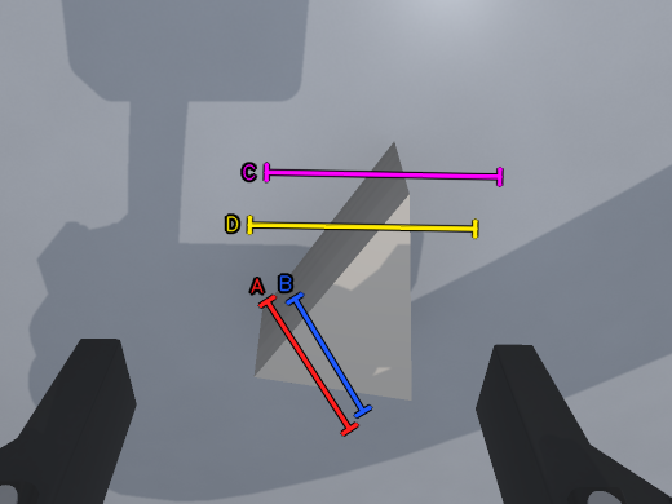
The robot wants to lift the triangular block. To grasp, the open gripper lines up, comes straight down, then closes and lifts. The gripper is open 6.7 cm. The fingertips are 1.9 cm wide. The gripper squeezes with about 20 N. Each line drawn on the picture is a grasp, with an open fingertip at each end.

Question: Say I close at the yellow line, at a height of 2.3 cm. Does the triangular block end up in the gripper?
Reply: Yes
